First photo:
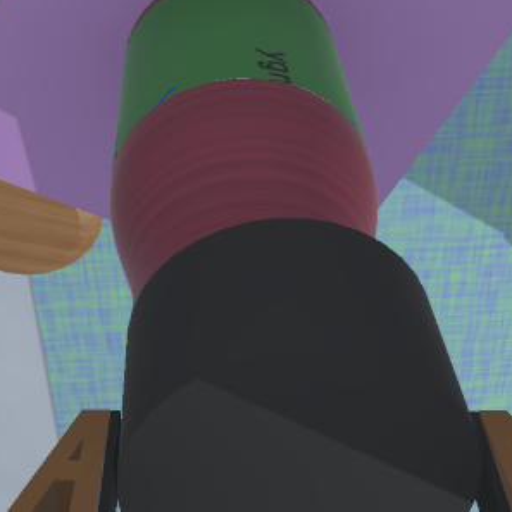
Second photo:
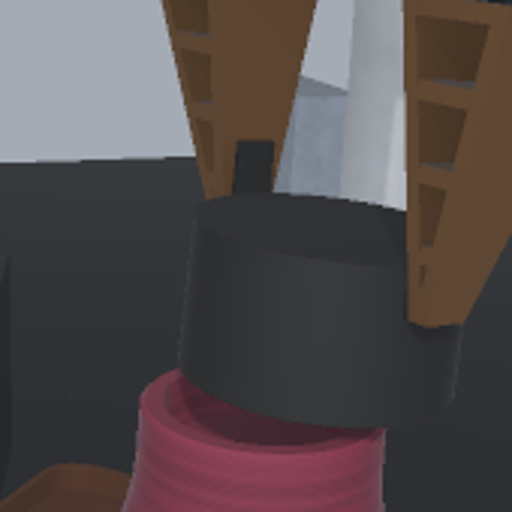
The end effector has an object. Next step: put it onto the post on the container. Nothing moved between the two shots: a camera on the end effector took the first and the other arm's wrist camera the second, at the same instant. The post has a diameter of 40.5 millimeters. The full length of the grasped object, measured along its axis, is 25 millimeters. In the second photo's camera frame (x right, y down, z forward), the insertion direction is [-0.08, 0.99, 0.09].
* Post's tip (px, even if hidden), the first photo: [257, 355]
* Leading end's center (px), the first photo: [279, 340]
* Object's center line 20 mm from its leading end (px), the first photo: [295, 453]
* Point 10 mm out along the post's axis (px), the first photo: [262, 408]
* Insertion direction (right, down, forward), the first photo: [-0.03, -0.48, 0.87]
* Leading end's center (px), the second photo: [315, 373]
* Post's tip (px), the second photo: [263, 402]
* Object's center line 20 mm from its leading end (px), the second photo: [329, 255]
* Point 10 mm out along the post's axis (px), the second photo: [268, 343]
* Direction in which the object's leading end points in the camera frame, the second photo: [-0.12, 0.99, 0.07]
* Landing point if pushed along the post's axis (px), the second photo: [313, 400]
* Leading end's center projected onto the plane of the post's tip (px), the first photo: [277, 317]

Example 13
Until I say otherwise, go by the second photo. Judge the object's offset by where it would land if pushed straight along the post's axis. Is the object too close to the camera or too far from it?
Too far

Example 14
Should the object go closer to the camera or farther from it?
Closer

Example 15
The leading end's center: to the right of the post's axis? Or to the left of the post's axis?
Right

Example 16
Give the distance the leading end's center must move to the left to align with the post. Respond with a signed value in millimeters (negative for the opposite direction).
8.0

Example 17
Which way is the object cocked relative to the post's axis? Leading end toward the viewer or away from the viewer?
Toward

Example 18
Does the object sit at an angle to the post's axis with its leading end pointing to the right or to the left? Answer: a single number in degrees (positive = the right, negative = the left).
-2.3

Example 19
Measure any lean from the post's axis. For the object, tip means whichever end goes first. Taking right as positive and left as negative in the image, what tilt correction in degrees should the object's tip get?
2.3°
